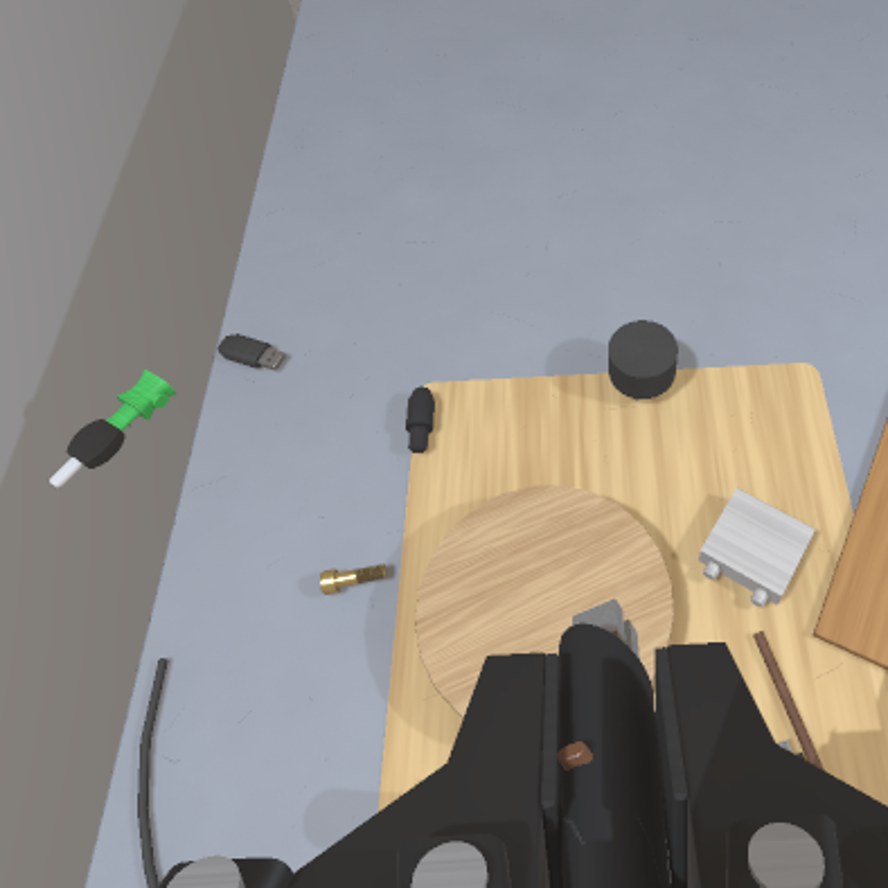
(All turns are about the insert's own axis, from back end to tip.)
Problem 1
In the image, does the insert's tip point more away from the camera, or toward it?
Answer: Away

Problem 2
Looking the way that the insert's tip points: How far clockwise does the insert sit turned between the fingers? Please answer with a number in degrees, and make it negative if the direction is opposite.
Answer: -25
